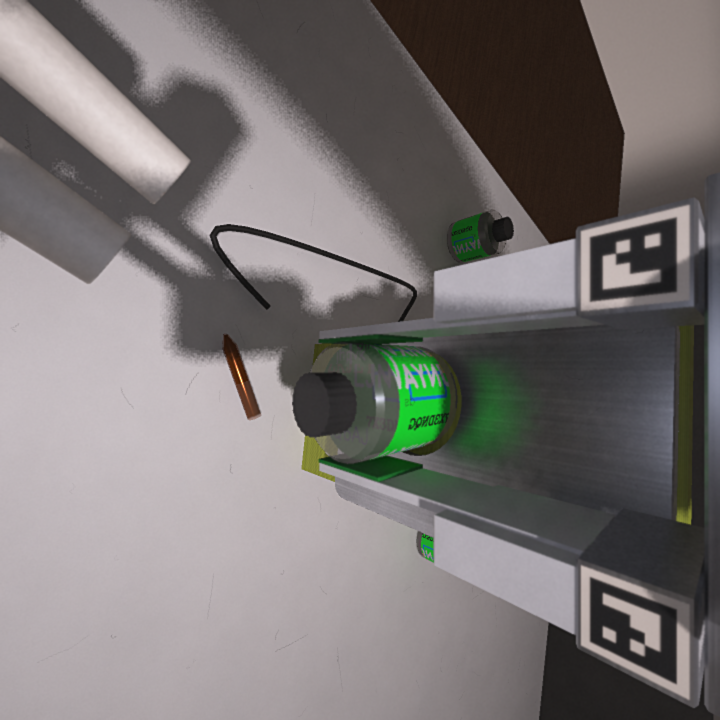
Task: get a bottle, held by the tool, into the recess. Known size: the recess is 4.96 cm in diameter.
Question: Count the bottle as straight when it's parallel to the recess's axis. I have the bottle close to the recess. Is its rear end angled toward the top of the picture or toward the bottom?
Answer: Bottom
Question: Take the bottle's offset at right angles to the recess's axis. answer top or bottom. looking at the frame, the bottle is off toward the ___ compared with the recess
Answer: top
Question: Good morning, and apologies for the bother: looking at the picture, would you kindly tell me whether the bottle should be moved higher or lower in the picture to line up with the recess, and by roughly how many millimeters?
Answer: Lower, by 3.0 mm
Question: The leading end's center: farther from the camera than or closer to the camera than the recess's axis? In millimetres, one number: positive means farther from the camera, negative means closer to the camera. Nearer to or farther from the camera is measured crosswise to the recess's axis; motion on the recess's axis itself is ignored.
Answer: -3.3
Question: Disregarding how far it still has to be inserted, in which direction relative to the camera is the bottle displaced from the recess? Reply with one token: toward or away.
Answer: toward
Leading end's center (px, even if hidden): (416, 395)
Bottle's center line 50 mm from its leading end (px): (330, 403)
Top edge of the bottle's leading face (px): (417, 350)
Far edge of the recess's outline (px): (377, 397)
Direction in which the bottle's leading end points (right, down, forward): [0.74, 0.00, 0.67]
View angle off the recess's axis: 39 degrees
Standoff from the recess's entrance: 3.2 mm
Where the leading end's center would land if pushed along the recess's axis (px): (420, 396)
